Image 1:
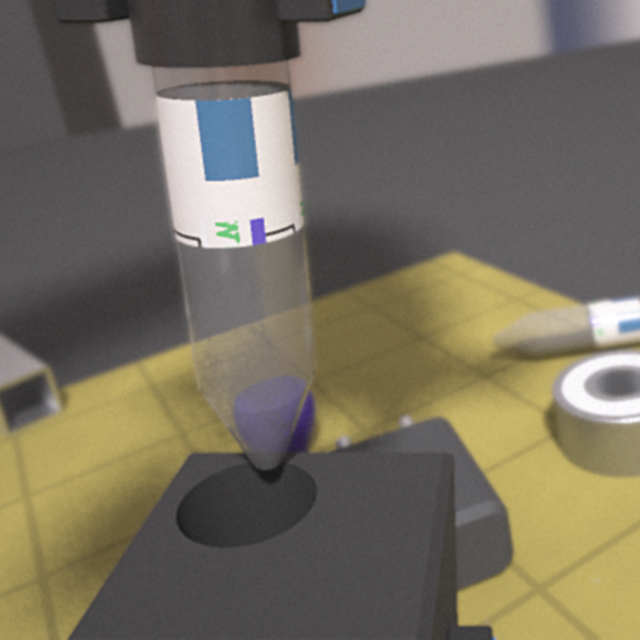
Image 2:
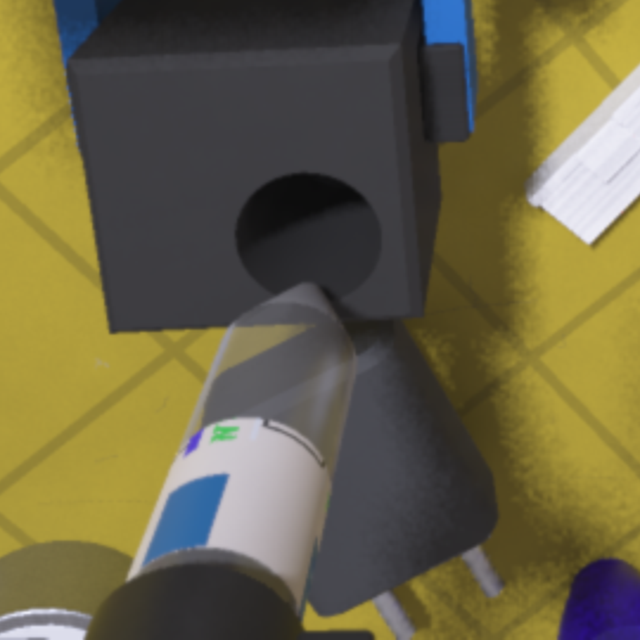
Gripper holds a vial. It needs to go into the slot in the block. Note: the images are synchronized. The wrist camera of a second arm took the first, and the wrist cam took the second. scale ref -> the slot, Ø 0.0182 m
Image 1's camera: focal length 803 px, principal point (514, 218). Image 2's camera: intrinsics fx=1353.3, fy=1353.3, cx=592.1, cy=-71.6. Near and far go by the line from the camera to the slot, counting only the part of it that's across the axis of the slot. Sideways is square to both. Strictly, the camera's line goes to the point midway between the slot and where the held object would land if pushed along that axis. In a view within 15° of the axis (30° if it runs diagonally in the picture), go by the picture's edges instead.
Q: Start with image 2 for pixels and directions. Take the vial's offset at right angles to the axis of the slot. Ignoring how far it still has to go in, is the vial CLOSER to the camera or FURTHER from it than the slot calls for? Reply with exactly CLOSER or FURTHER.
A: FURTHER

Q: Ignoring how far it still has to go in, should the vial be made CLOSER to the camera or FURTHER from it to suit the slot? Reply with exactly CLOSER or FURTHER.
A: CLOSER

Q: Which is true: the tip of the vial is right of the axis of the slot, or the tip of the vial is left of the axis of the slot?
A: right
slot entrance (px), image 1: (248, 500)
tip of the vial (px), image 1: (268, 461)
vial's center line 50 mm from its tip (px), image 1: (228, 116)
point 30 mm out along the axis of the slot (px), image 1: (223, 296)
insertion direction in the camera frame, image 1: [0.00, 0.95, 0.31]
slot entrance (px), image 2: (308, 238)
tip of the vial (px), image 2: (307, 296)
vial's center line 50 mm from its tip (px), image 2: (217, 594)
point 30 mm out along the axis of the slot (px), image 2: (260, 382)
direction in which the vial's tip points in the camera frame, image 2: [-0.04, -0.27, 0.96]
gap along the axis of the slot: 1.1 mm
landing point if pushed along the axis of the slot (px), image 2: (309, 292)
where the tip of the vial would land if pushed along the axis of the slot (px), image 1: (269, 467)
